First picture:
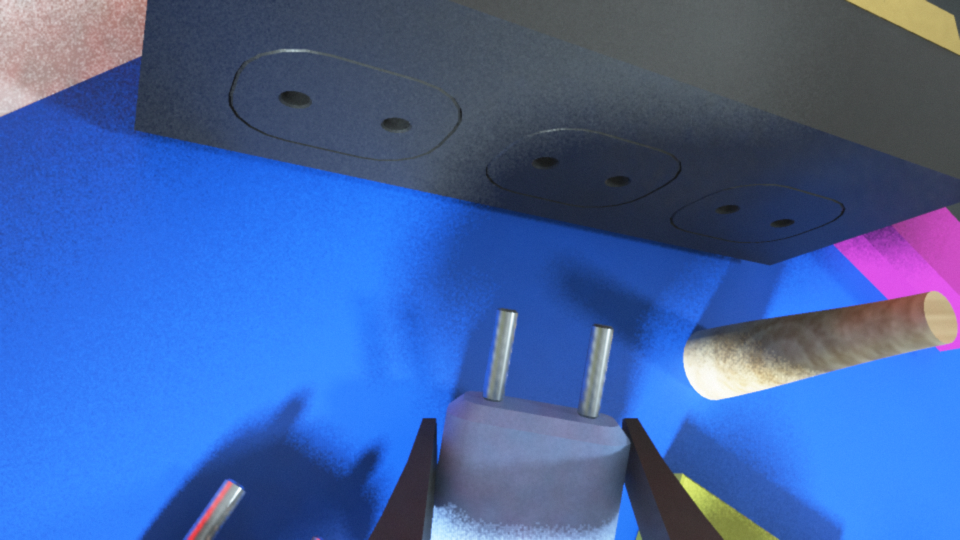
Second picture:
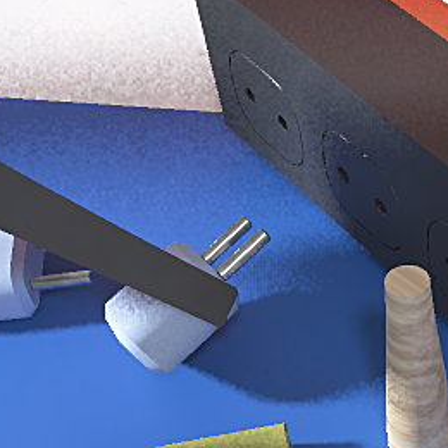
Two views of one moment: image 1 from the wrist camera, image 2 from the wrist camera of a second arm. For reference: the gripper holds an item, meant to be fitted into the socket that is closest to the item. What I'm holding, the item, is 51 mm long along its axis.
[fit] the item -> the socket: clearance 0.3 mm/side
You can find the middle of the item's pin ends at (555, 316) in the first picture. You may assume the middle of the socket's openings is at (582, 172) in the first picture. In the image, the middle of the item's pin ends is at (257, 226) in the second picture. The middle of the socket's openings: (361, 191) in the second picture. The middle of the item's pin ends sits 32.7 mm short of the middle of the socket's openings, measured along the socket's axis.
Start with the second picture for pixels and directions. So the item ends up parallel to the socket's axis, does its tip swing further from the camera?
yes

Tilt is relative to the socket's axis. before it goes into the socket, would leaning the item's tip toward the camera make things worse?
yes

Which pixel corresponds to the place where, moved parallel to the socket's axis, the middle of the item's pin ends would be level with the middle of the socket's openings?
(347, 179)

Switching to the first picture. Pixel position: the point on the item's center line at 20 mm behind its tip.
(538, 416)

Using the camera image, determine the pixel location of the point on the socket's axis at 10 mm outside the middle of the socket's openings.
(584, 215)

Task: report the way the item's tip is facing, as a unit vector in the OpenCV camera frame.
[0.17, -0.99, -0.01]

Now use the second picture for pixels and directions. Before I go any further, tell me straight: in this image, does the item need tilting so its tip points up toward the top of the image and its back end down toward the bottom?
No

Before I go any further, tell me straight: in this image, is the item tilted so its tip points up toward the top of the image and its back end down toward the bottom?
Yes

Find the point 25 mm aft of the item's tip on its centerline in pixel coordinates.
(195, 284)

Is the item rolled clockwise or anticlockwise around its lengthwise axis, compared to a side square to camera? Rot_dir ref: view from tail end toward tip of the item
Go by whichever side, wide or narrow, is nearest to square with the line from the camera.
clockwise

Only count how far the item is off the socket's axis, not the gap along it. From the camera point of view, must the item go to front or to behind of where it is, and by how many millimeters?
To front, 5.9 mm

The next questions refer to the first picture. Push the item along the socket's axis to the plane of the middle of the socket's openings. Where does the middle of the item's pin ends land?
(551, 166)

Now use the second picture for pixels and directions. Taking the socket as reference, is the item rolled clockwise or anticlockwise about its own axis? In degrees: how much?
28° anticlockwise

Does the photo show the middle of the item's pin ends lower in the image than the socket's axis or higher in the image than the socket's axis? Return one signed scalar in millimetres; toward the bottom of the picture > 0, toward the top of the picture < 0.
-5.0

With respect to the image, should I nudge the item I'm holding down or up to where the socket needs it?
down

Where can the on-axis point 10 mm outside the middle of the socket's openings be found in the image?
(335, 205)
